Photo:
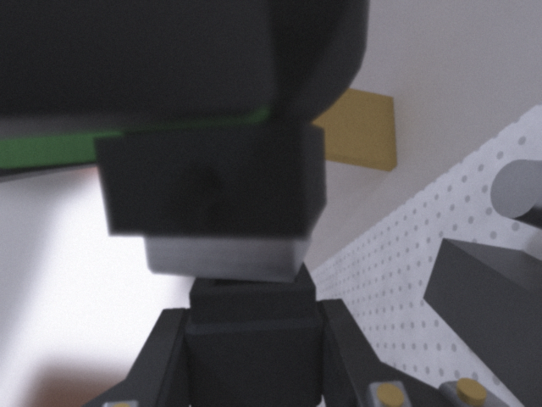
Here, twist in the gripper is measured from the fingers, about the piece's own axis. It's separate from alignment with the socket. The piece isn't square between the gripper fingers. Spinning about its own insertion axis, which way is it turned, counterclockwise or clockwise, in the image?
clockwise

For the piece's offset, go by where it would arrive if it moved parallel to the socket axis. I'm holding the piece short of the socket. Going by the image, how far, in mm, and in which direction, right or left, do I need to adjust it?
2.9 mm, right

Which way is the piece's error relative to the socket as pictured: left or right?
Left

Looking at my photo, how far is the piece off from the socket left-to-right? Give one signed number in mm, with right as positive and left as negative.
-2.9 mm

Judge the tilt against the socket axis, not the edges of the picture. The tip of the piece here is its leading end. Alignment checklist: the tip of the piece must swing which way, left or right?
left

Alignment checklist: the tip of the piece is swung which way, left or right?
right

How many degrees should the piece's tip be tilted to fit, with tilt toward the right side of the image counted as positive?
-2°

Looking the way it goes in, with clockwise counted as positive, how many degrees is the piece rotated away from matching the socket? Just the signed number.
+19

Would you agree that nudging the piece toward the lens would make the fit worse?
Yes
